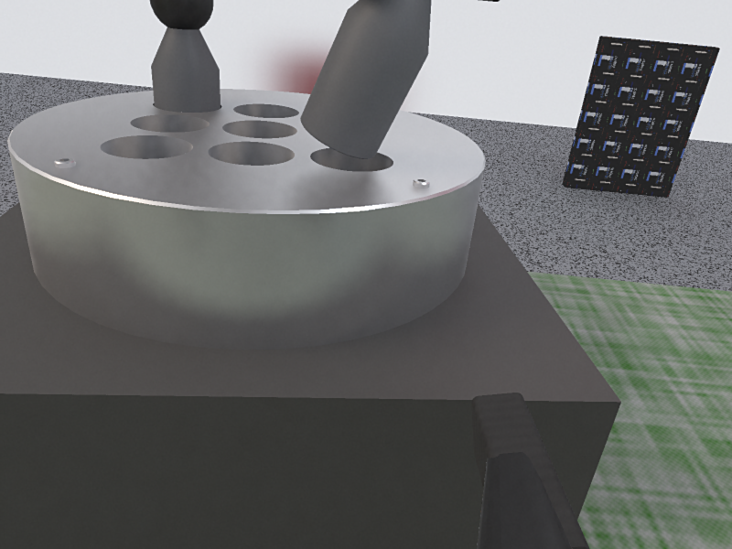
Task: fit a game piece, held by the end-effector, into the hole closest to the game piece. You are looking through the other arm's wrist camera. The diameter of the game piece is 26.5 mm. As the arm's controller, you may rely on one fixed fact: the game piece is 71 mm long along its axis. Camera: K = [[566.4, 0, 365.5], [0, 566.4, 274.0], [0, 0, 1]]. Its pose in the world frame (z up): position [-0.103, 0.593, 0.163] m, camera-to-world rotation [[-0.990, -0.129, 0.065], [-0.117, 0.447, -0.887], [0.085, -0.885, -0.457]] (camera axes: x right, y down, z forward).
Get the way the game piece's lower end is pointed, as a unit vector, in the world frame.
[0.37, -0.04, -0.93]
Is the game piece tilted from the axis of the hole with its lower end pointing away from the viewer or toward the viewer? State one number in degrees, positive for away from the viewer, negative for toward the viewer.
5
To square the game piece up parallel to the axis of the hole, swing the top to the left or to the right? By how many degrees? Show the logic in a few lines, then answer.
Lower end at (338, 136)
30 mm back along its center line: (381, 47)
If it were straight, that would be at (344, 35)
The difference has a component of 37.1 px to the right
At about 3.4 px/mm, that's 37.1 / 3.4 = 10.9 mm
Its top leans asin(10.9 / 30) = 21° that way, so its lower end points to the left
Answer: Left, 21 deg
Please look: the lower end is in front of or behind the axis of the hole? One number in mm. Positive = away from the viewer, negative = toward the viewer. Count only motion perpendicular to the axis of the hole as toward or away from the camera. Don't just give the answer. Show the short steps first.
Lower end at (338, 136), hole at (352, 158)
Gap along the axis ≈ 7.3 mm
Pushed straight in, it lands at (336, 159)
Its miss has a component of 1.6 px toward the viewer
Scale that way ≈ 0.86 px/mm
Offset = 1.6 / 0.86 = 1.9 mm
Answer: -1.9
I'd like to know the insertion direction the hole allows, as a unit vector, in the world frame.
[0.00, 0.00, -1.00]
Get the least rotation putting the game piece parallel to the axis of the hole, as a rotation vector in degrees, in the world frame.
[2, 22, 0]
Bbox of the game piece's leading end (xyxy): [301, 115, 373, 159]
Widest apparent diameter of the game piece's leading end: 80 px
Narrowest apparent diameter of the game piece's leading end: 25 px
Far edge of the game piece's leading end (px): (340, 124)
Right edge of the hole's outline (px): (393, 162)
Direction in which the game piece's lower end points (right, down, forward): [-0.44, 0.76, 0.48]
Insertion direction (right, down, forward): [-0.09, 0.89, 0.46]
